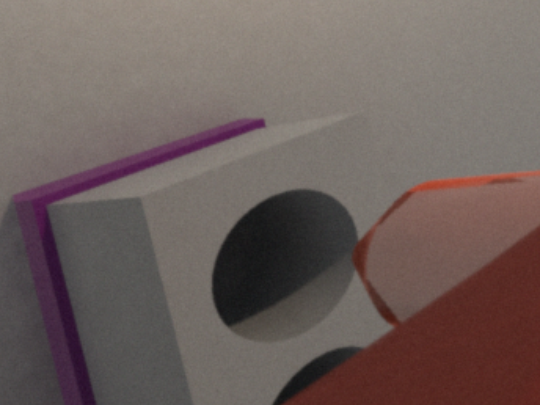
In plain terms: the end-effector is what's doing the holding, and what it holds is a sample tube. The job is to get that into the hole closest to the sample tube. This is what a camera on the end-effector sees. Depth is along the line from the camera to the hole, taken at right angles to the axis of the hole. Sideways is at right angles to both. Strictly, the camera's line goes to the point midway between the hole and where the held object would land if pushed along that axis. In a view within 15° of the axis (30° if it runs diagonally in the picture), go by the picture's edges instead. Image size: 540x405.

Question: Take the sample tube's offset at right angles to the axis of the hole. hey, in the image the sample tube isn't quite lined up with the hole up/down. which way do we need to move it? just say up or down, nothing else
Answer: down
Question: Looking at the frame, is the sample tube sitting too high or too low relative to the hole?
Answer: Too high
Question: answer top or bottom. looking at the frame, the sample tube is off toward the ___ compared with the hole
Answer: top
